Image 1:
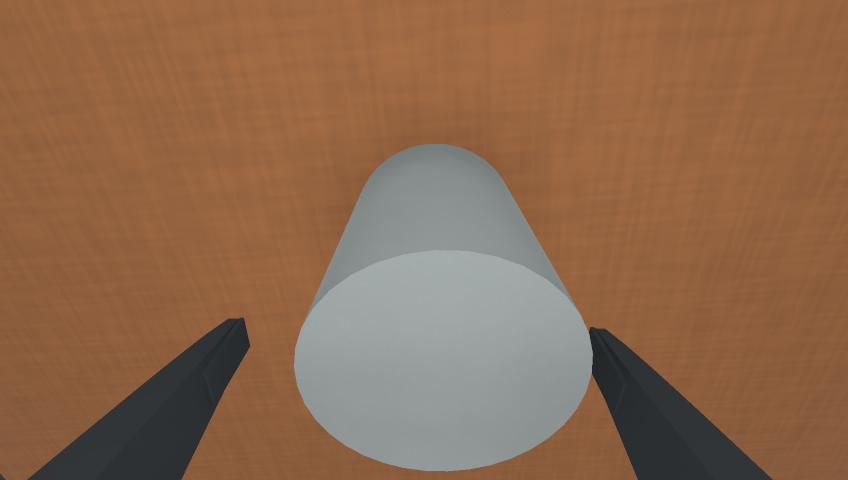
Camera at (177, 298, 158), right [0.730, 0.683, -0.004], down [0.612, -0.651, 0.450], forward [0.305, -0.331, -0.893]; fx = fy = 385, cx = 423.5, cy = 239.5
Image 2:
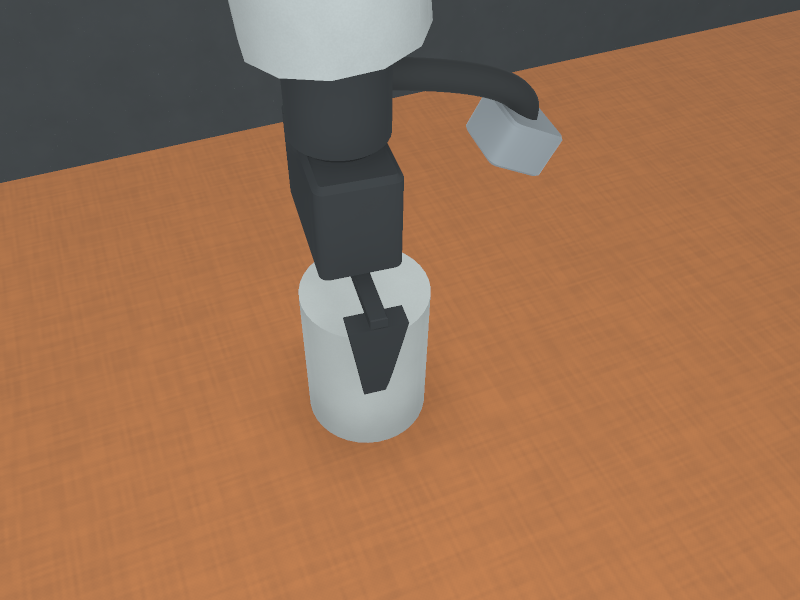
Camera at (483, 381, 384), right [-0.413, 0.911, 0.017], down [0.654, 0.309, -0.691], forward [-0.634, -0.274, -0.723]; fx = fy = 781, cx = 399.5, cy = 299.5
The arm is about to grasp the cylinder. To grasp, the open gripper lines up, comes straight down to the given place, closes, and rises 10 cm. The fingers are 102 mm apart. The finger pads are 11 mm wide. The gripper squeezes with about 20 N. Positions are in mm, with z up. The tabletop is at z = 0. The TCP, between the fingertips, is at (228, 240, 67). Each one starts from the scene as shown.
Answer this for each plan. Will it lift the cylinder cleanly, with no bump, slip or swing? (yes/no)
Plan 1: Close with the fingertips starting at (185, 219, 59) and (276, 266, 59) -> yes
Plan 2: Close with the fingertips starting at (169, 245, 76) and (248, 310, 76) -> no
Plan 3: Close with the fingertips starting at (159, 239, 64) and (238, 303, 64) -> no
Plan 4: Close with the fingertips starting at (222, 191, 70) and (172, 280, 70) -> no
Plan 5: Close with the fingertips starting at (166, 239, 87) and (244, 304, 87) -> no
